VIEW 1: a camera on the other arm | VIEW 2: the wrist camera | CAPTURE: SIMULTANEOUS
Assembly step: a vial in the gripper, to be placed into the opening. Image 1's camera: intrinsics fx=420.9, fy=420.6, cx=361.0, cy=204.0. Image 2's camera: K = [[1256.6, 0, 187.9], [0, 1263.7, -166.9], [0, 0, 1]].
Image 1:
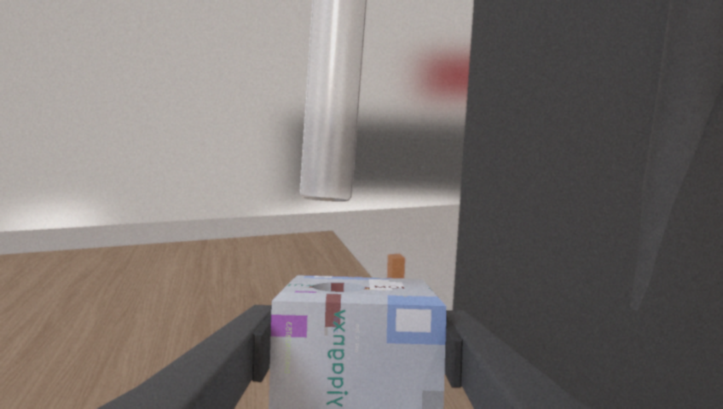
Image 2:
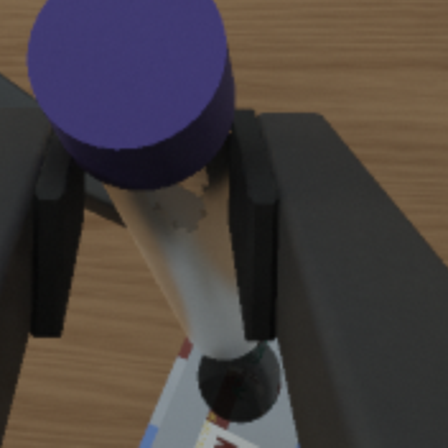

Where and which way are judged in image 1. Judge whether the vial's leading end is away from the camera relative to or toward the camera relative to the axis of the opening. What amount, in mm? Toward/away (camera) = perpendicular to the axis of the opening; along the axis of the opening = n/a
5.3 mm toward
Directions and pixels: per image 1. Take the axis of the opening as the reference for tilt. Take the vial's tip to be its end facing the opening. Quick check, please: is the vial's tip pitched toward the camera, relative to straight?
No
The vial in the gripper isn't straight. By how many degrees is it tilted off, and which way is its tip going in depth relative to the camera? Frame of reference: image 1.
6.6°, tip away from the camera
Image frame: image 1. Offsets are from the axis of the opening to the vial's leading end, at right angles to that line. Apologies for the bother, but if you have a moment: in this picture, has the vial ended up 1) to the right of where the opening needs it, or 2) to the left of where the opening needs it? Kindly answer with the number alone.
2
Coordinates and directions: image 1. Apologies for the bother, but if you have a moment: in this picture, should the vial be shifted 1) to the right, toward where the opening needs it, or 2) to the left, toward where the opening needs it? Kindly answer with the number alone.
1
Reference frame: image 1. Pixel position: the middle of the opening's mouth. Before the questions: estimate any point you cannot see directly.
(338, 286)
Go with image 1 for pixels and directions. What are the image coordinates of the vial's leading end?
(325, 199)
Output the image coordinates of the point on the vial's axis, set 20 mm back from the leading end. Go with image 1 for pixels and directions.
(331, 118)
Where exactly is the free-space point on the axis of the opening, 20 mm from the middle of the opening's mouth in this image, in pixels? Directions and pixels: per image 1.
(340, 211)
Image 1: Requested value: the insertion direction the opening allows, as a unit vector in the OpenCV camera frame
[-0.03, 1.00, -0.01]
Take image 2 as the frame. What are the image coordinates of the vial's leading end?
(225, 314)
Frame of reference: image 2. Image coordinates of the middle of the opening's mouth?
(239, 376)
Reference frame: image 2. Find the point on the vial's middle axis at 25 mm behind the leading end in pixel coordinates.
(212, 280)
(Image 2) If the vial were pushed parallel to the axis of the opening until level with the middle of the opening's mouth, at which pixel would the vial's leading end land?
(217, 340)
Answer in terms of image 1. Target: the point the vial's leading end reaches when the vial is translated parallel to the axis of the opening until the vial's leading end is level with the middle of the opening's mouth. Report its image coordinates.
(323, 290)
